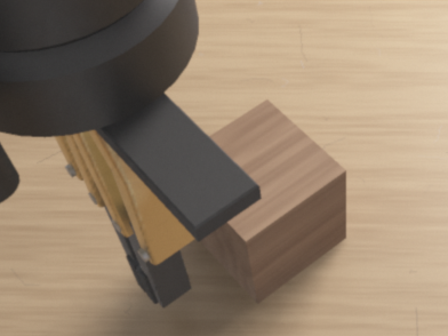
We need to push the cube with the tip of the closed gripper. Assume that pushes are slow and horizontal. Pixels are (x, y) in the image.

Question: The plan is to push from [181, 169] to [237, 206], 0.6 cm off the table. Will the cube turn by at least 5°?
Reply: No
